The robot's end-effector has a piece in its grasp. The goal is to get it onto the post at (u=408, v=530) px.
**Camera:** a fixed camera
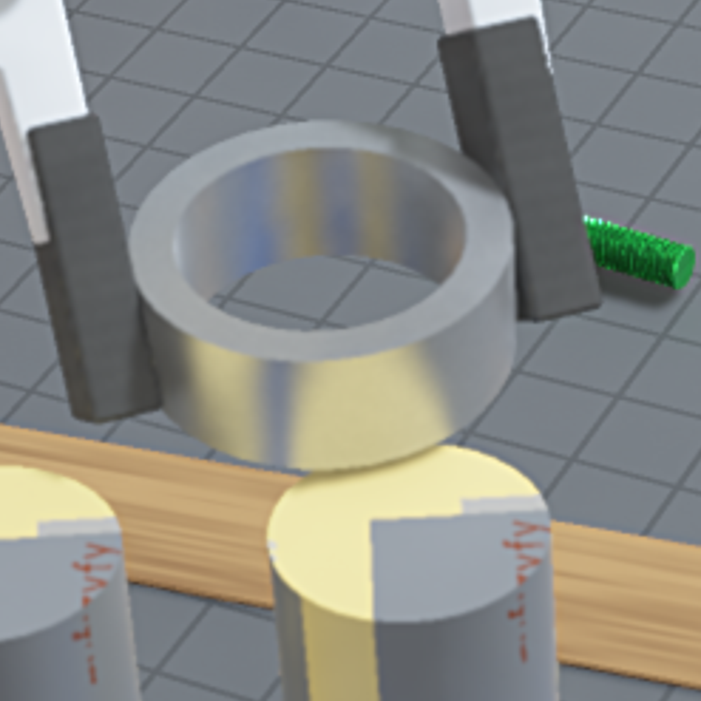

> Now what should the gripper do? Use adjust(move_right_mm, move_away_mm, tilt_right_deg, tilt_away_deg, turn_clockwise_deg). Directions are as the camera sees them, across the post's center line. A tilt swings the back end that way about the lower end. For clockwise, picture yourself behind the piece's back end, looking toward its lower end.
adjust(6.3, -26.0, -1, 4, 0)
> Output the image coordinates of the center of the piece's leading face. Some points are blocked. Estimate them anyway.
(327, 345)
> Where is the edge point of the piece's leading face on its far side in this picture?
(319, 228)
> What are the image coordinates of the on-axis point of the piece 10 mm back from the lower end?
(321, 265)
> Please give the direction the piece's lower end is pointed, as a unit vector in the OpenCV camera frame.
[0.11, 0.78, 0.61]
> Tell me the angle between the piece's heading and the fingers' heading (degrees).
38°
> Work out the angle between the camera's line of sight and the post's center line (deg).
51°
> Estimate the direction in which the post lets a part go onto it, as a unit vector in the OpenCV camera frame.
[0.12, 0.82, 0.55]
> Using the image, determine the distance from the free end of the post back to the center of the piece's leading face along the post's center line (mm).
2.5 mm
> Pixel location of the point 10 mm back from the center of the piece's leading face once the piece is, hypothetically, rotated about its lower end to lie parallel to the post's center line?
(320, 261)
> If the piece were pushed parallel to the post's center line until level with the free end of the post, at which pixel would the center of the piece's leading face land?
(328, 366)
